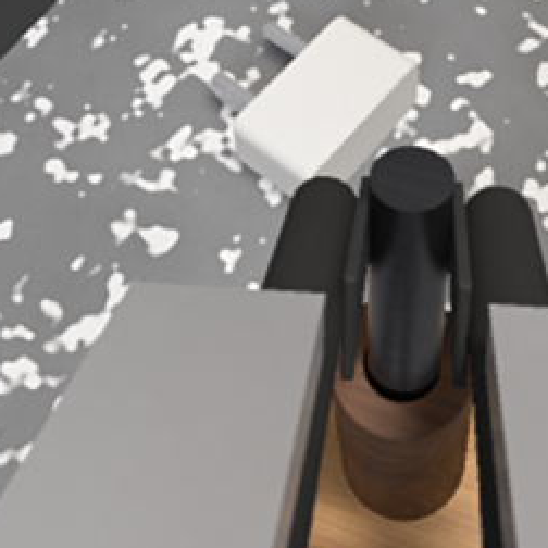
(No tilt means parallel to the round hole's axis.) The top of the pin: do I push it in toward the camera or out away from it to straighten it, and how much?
In toward the camera, 12 degrees
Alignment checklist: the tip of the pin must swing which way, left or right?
right
